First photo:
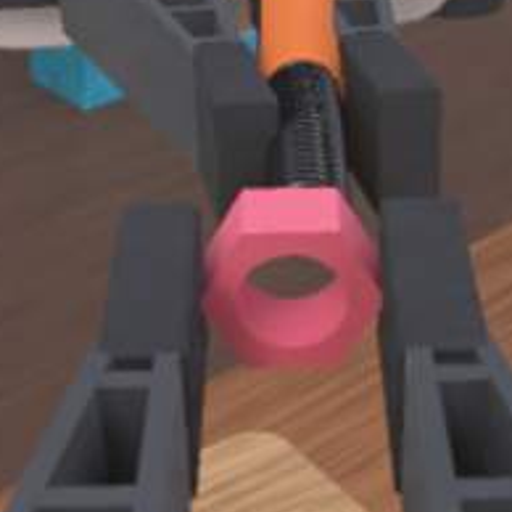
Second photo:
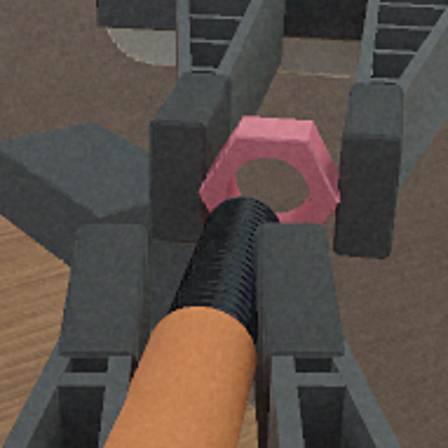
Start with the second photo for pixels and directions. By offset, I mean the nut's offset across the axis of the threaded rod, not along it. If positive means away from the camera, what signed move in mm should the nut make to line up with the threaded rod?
+2 mm

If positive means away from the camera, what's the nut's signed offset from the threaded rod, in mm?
-2 mm

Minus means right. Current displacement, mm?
-2 mm

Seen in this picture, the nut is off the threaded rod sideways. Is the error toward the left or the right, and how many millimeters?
Toward the right, 2 mm

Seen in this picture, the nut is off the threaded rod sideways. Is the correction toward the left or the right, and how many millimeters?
Toward the left, 2 mm
